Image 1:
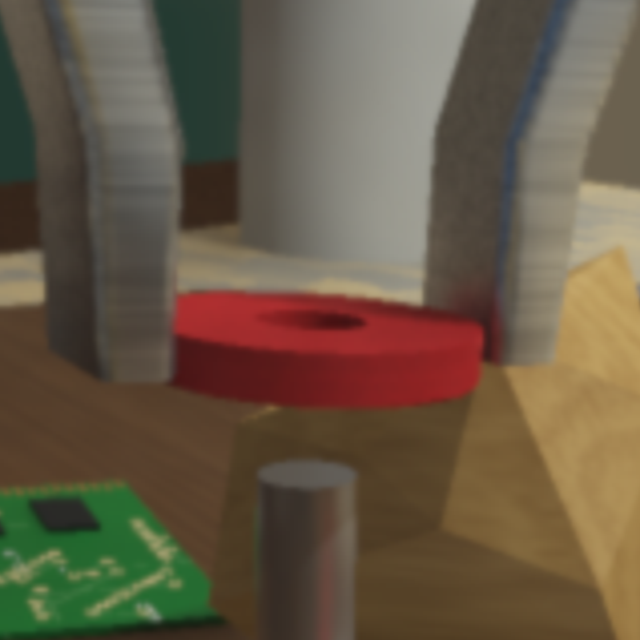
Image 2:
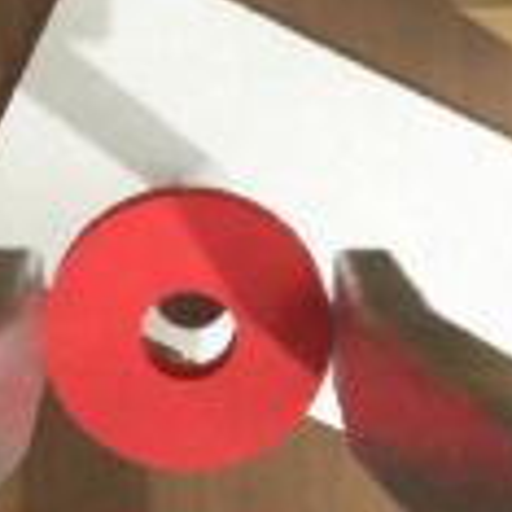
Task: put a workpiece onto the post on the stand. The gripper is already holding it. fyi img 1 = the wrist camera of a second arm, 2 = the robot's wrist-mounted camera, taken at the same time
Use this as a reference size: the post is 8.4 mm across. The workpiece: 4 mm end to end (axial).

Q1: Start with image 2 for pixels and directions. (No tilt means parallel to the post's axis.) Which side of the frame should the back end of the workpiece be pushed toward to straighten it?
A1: Left

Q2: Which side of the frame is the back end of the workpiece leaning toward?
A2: Right
